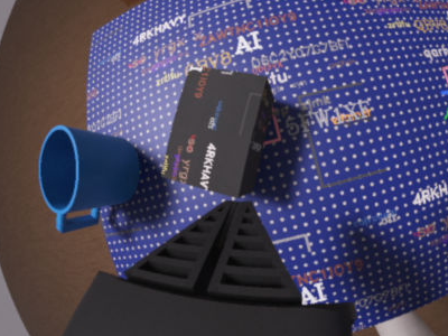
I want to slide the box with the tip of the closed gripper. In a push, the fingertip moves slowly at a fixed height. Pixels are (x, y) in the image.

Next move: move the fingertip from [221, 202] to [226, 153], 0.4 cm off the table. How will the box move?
It slides along with almost no turn.
